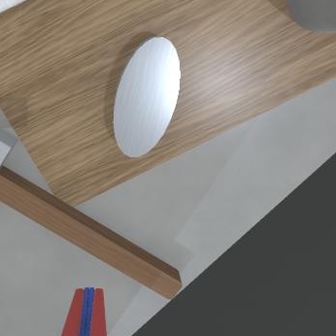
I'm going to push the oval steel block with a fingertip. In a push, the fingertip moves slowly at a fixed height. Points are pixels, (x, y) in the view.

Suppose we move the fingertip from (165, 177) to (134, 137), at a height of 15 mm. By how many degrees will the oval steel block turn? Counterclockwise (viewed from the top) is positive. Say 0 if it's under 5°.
-14
